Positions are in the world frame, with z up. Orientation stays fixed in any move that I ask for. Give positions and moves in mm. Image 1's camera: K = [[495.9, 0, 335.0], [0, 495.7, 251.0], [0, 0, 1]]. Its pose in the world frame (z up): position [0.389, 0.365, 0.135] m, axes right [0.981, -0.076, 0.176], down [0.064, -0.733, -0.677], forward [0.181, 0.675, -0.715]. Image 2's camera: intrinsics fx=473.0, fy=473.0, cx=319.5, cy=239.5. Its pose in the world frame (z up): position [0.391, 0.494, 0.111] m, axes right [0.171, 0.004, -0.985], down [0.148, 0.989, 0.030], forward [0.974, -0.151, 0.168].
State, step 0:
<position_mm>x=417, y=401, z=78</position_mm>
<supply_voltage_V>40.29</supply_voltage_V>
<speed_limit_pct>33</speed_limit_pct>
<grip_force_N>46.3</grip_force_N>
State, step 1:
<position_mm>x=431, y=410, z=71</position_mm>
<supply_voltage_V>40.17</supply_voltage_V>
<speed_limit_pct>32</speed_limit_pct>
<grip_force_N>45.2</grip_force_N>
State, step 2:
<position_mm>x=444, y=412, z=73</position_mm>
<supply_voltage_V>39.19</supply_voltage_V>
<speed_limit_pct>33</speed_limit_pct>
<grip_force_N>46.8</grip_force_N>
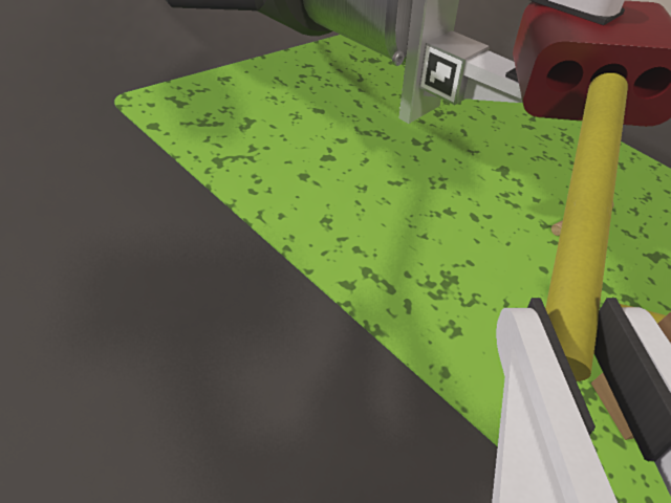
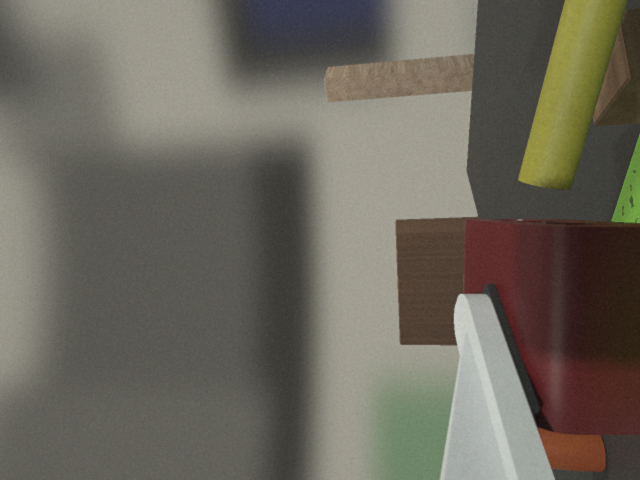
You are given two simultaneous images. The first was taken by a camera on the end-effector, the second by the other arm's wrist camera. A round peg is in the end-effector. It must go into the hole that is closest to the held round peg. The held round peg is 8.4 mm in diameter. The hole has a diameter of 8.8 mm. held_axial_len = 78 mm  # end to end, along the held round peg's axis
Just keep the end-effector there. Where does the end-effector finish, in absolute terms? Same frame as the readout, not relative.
x=444, y=412, z=73
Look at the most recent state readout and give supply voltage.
39.19 V
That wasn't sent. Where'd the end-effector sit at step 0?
x=417, y=401, z=78
